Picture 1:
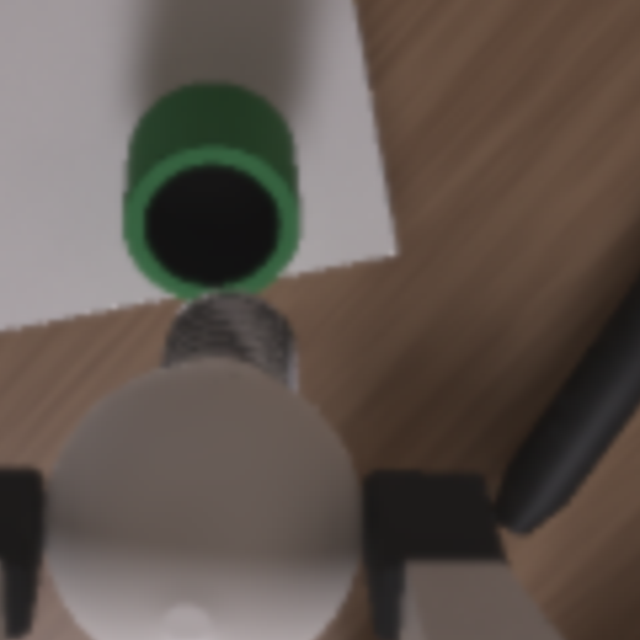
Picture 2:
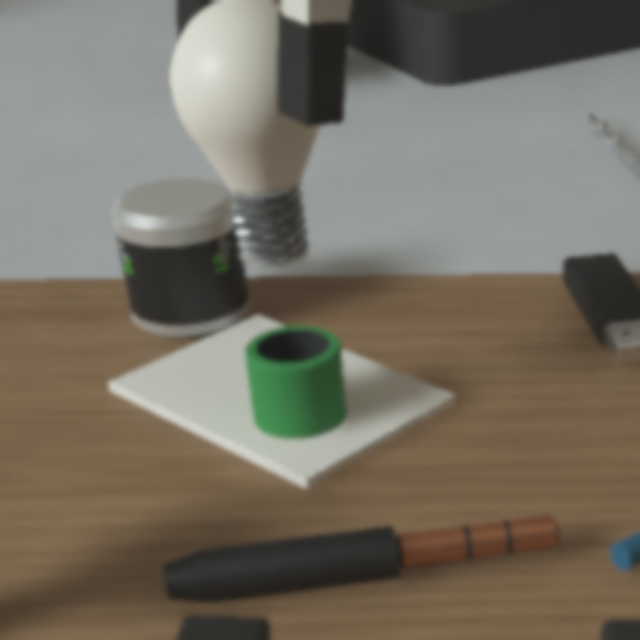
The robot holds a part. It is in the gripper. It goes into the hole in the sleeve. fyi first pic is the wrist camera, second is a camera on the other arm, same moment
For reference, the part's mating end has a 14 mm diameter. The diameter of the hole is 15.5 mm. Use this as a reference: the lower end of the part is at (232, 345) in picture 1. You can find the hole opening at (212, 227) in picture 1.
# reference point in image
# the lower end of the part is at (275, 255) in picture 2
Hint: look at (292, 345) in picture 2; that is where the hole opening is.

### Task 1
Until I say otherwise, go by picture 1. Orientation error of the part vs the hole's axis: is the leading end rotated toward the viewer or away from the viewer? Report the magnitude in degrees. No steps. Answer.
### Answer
Away, 1°
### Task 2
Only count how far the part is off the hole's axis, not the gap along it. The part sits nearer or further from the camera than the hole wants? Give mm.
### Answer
Further, 3 mm.
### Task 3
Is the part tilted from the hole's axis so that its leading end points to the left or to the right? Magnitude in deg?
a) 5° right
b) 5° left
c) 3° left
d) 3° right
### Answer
a
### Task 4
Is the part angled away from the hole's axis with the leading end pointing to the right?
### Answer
Yes
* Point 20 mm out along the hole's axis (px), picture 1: (212, 320)
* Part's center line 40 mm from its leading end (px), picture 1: (193, 586)
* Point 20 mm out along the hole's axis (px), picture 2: (282, 252)
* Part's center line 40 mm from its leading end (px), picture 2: (243, 30)
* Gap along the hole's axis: 21 mm
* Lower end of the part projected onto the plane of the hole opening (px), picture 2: (286, 353)
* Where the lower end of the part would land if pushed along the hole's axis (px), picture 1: (229, 248)
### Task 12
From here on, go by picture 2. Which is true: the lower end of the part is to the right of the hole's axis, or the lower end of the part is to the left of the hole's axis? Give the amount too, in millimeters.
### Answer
Left, 1 mm
